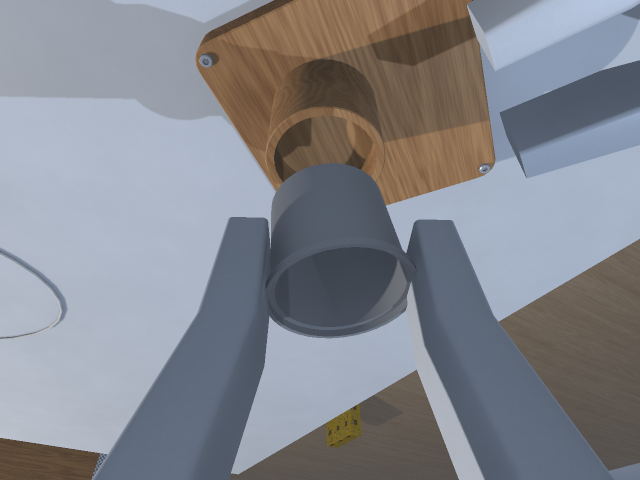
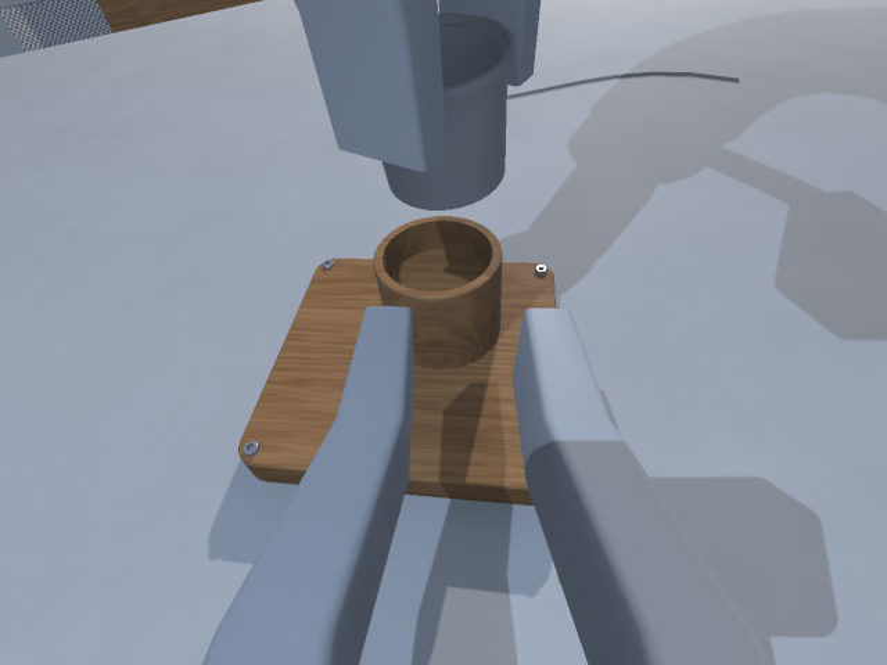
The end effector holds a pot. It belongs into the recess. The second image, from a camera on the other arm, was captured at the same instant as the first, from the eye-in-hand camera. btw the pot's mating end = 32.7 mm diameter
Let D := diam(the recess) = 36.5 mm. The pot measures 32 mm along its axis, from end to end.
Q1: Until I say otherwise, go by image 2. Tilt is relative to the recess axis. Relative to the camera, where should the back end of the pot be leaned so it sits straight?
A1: Away from the camera
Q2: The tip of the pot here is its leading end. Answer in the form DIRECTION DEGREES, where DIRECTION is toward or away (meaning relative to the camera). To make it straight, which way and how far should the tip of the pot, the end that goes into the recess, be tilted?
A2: toward 5
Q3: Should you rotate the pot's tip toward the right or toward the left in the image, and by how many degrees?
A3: Toward the left, 3°
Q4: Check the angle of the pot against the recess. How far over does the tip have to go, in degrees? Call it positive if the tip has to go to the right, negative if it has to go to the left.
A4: -3°
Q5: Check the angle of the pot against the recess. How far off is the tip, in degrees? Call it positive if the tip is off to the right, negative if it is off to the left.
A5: +3°
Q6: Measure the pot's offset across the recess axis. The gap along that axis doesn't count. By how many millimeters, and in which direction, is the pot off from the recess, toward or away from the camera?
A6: 3 mm toward the camera
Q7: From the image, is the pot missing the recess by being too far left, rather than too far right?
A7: No
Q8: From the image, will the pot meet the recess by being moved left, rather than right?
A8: Yes
